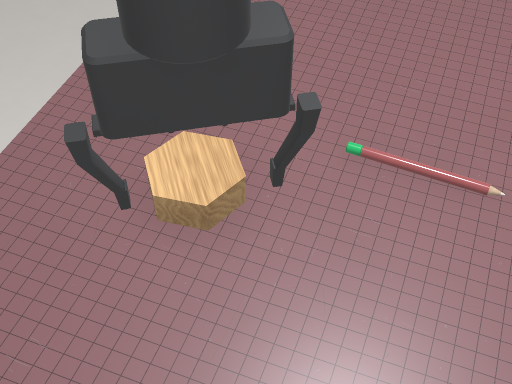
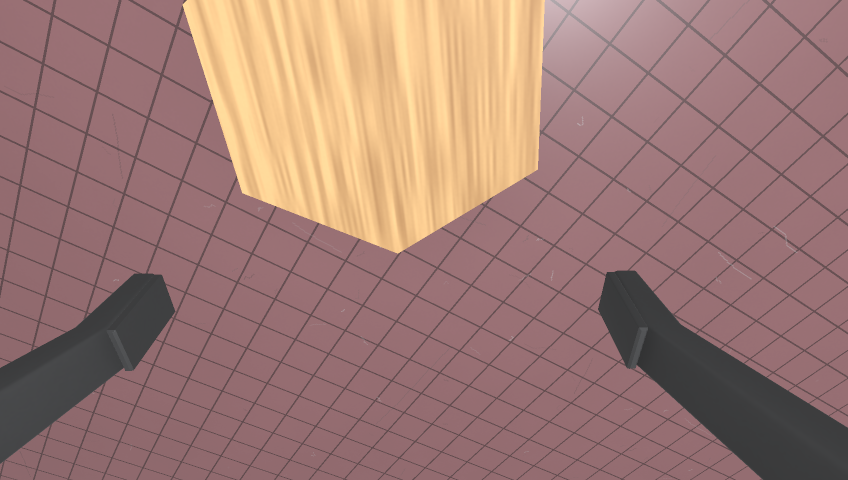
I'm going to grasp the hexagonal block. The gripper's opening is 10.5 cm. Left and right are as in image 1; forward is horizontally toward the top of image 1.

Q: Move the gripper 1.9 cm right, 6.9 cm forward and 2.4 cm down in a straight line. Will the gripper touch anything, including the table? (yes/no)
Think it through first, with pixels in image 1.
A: Path of the gripper's tip: (202, 192) to (230, 149)
Height above the table: 4.8 cm to 2.3 cm
After 5.3 cm, a finger hits the hexagonal block at (158, 175).
Answer: yes
